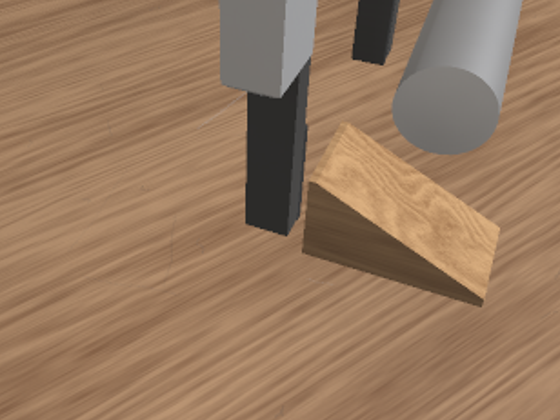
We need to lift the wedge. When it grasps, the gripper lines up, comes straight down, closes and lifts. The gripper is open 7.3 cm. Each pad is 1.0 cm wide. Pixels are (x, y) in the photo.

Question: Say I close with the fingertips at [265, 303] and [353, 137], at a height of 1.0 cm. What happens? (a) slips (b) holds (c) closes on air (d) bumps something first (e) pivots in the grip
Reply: b
